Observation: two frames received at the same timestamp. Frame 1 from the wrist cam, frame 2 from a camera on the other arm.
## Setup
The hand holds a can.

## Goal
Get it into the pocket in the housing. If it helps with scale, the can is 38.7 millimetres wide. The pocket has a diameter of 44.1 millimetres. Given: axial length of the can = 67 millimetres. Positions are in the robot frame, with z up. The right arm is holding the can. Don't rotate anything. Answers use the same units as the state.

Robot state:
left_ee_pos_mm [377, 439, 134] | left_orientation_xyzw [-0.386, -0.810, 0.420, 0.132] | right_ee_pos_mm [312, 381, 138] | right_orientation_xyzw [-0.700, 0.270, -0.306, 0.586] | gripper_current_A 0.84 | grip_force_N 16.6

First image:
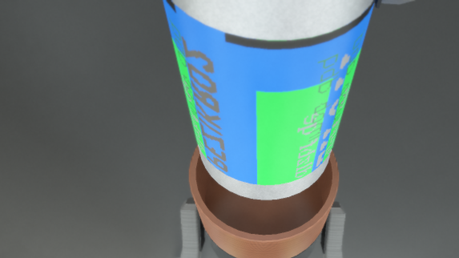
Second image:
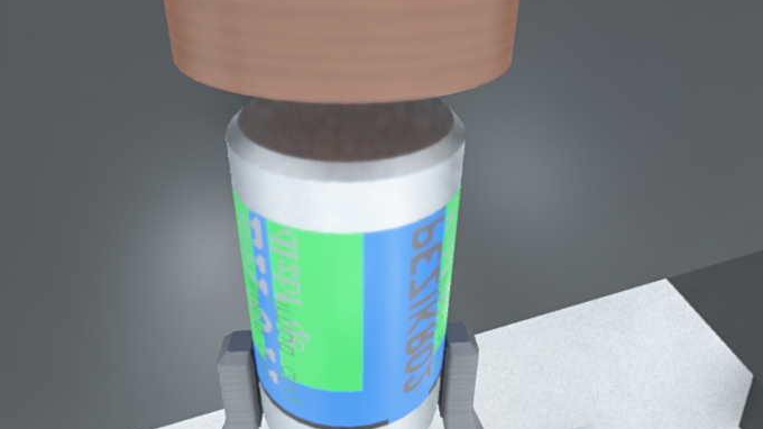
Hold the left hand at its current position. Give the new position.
[377, 439, 134]
